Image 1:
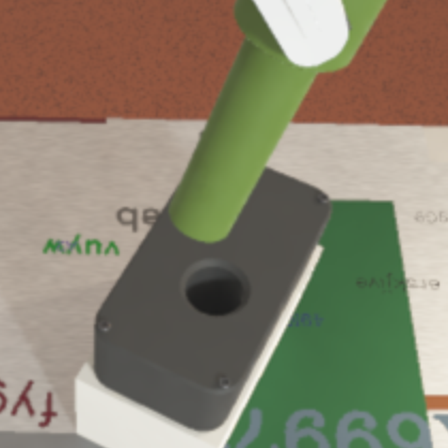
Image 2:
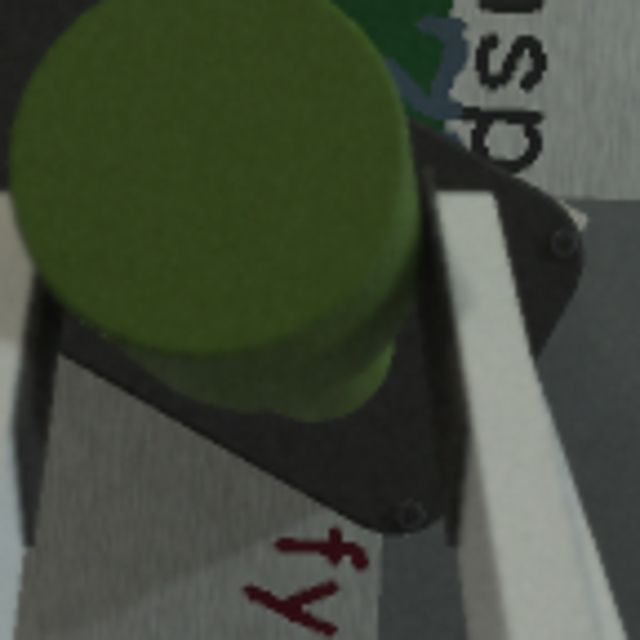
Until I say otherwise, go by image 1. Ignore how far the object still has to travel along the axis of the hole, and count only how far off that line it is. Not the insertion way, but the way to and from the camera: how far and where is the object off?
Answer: 3.2 mm too close to the camera

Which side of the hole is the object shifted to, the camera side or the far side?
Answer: The camera side, 3.2 mm.

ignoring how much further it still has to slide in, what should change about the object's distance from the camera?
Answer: make it farther

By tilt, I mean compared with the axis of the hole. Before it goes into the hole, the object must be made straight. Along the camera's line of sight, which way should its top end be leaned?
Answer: Toward the camera

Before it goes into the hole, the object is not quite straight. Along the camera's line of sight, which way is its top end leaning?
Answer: Away from the camera

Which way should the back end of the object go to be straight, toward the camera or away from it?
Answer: Toward the camera, by 11°.

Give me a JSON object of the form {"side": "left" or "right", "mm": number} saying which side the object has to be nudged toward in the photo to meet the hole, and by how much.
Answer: {"side": "right", "mm": 10.8}

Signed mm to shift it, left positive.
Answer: -10.8 mm

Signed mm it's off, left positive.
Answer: 10.8 mm

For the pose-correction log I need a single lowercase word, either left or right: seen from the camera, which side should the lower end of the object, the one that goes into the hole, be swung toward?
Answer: right

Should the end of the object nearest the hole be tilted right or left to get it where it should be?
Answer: right
